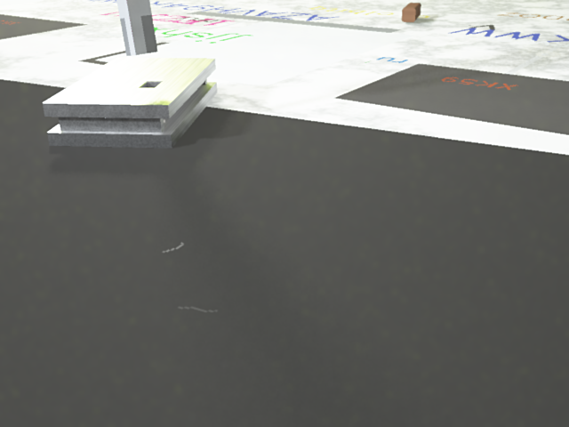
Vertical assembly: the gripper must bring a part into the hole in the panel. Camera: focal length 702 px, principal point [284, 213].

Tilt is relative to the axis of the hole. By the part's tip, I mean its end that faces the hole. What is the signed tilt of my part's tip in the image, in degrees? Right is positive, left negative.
4°
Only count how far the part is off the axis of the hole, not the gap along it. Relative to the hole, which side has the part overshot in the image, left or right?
Left
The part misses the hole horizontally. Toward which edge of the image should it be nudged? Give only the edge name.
right
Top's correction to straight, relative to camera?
9° toward the camera.
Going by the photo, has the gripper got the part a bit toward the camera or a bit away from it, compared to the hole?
A bit toward the camera, 5.2 mm.
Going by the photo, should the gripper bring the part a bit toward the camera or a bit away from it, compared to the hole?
A bit away from the camera, 5.2 mm.
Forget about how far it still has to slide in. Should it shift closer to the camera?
No
